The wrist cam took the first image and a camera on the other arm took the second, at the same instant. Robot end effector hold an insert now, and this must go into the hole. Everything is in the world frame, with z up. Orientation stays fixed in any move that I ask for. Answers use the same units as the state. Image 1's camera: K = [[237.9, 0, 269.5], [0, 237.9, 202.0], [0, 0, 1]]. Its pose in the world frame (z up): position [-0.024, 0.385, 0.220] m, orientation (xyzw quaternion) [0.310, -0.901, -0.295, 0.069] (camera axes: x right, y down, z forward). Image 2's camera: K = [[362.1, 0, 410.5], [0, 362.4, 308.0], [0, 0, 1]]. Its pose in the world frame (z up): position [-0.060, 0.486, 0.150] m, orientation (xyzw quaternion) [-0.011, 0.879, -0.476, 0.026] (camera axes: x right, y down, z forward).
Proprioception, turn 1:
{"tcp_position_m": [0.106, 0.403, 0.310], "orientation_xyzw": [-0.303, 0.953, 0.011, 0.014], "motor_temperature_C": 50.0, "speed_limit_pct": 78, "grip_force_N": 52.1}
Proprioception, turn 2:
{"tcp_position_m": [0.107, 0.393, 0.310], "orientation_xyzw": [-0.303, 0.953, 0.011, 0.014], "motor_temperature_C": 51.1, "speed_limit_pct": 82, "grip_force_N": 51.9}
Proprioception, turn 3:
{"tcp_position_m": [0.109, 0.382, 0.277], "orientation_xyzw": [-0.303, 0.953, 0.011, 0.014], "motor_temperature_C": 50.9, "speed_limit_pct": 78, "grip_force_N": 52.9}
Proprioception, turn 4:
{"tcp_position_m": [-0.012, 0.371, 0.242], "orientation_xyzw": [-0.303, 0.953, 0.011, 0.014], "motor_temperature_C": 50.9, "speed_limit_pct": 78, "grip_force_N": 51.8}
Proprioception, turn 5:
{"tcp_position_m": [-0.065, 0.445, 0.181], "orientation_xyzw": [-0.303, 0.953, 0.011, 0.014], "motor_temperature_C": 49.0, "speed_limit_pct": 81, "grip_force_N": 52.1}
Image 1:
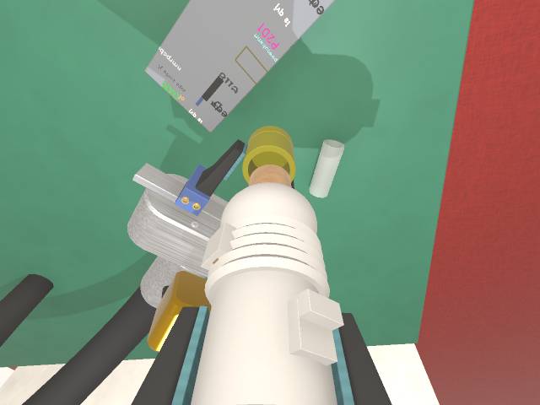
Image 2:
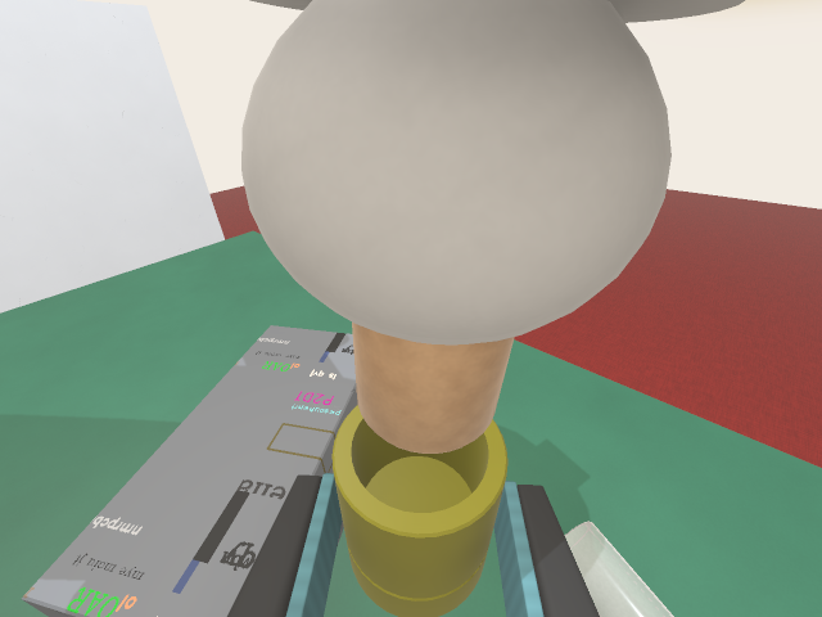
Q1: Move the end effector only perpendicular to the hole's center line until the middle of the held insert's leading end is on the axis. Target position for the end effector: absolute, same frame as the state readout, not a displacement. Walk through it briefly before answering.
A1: Now at [-0.065, 0.445, 0.181]
Move by [0.001, 0.001, 0.000]
x: -0.065 + 0.001 = -0.064
y: 0.445 + 0.001 = 0.446
z: 0.181 + 0.000 = 0.181
Answer: [-0.064, 0.446, 0.181]
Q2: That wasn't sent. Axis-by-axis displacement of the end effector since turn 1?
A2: [-0.171, 0.042, -0.129]
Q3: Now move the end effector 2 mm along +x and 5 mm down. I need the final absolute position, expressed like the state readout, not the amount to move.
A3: [-0.063, 0.445, 0.176]
